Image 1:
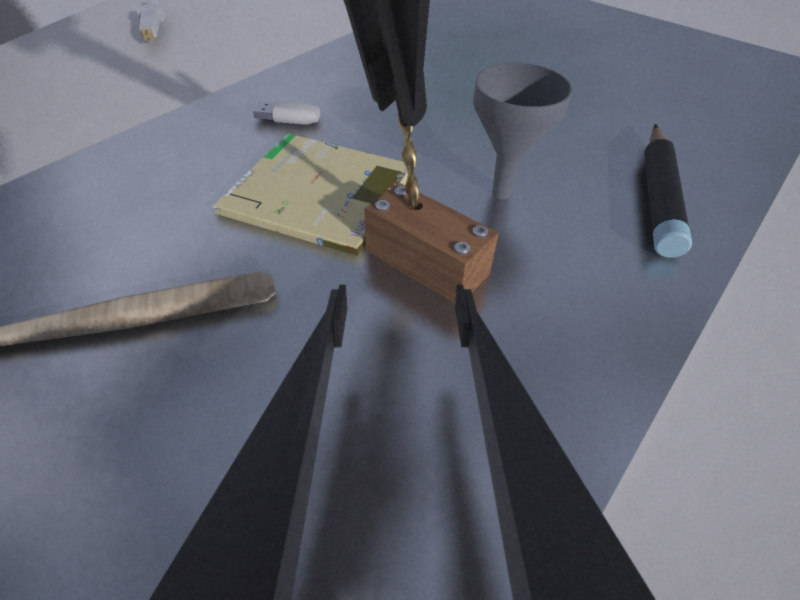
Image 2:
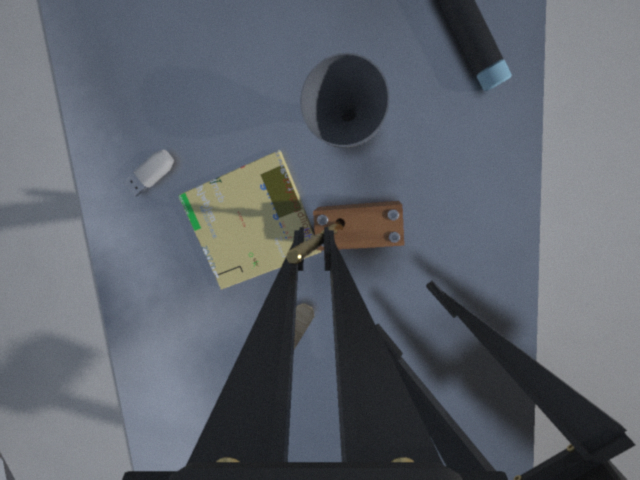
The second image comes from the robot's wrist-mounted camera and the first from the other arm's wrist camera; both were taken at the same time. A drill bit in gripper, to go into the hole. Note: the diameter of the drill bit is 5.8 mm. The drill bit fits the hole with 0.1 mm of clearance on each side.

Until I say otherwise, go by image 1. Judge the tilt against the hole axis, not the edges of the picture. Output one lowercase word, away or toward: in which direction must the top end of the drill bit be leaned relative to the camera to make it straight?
toward
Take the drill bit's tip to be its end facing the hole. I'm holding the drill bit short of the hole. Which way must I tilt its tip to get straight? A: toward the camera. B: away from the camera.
B
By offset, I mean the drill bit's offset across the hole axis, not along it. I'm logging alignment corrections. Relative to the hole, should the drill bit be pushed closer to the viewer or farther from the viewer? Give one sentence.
It should be pushed farther from the viewer.
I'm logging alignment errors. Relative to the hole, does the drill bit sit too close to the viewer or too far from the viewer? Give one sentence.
It sits too close to the viewer.
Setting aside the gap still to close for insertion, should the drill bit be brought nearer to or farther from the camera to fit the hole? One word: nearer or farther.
farther
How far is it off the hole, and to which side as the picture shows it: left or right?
0.9 mm to the left
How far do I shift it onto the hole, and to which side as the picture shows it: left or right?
0.9 mm to the right
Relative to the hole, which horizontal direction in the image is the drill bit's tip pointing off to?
Right
